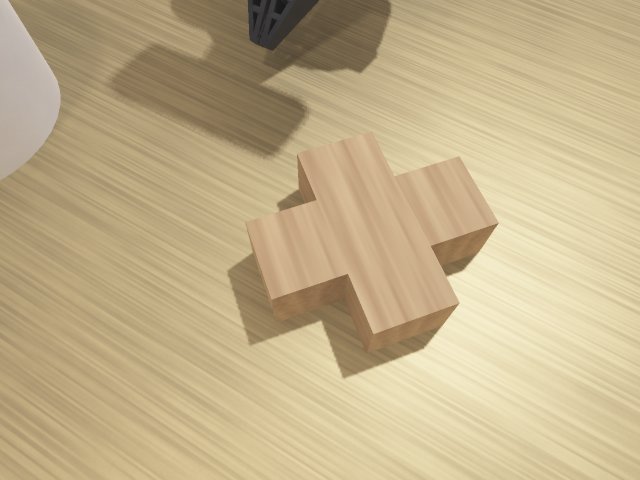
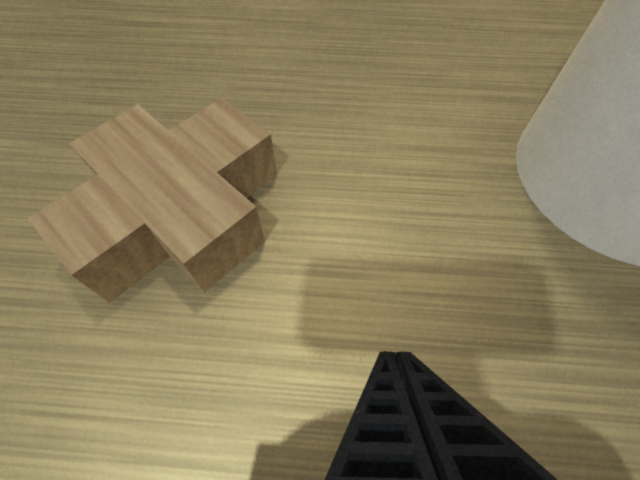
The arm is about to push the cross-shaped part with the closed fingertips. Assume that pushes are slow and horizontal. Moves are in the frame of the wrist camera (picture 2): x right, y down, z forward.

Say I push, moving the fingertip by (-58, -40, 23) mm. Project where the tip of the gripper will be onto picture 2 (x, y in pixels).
(209, 222)

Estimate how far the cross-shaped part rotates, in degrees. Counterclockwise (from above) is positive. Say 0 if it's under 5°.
0

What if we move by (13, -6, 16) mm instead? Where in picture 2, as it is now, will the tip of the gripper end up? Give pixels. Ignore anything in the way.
(425, 327)

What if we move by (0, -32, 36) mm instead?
(375, 245)

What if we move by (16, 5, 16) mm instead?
(434, 360)

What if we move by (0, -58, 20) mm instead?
(382, 168)

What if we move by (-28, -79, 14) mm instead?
(295, 99)
